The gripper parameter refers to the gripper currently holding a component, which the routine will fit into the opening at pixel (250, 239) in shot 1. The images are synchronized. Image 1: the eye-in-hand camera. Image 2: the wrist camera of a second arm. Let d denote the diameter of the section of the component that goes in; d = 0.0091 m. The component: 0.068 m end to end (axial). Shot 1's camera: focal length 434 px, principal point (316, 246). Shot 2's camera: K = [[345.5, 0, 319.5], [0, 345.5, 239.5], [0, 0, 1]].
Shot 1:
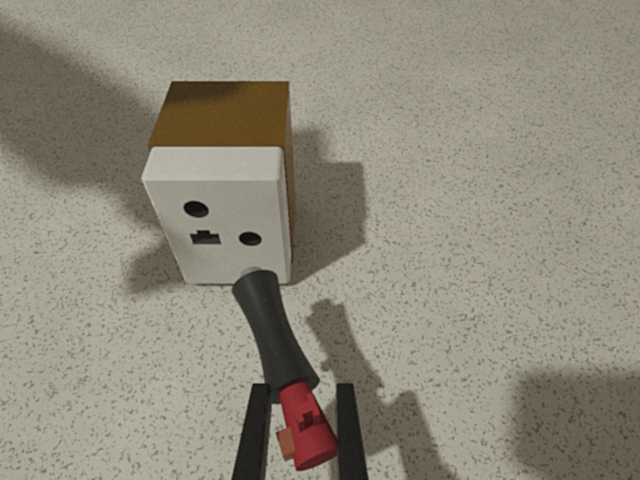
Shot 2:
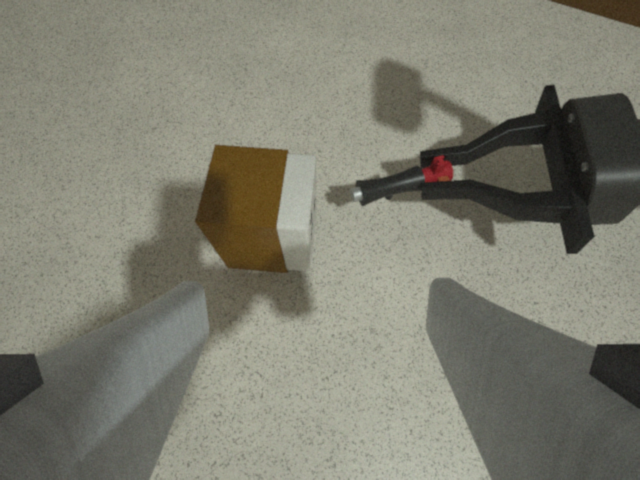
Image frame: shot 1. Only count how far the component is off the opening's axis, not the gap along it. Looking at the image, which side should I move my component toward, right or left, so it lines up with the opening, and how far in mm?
Left, 1.9 mm
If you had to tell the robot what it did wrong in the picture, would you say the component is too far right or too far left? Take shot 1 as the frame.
I'd say it's too far right.
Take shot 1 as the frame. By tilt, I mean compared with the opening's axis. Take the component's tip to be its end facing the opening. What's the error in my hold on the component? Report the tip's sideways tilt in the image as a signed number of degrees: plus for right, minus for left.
-21°
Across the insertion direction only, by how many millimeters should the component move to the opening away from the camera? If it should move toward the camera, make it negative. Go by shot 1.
+9.9 mm
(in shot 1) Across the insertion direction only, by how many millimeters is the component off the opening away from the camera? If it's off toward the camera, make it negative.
-9.9 mm
